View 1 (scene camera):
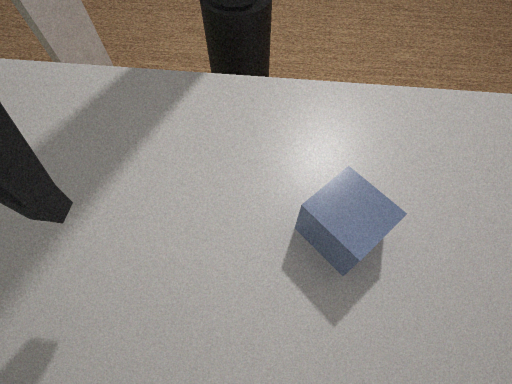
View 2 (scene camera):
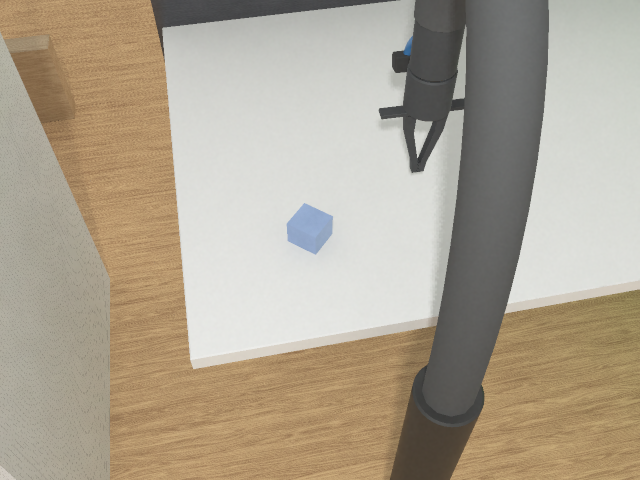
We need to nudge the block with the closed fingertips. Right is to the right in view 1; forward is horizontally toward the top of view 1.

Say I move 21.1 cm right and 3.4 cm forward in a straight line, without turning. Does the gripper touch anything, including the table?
No.
